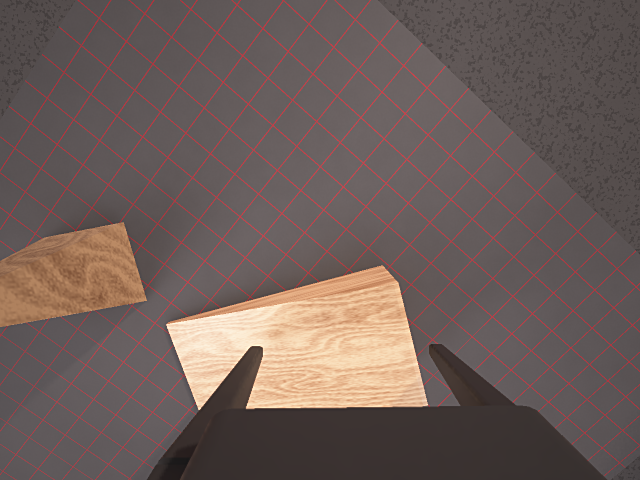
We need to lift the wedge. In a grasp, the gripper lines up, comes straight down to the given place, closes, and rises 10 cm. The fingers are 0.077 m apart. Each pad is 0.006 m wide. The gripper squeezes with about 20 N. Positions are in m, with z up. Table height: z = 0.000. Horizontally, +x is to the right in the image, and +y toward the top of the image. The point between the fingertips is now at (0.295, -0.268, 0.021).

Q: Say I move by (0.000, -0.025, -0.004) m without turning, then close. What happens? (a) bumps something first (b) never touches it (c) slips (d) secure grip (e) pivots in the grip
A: c

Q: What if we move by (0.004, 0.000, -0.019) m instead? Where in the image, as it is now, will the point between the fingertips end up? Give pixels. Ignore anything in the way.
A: (350, 330)
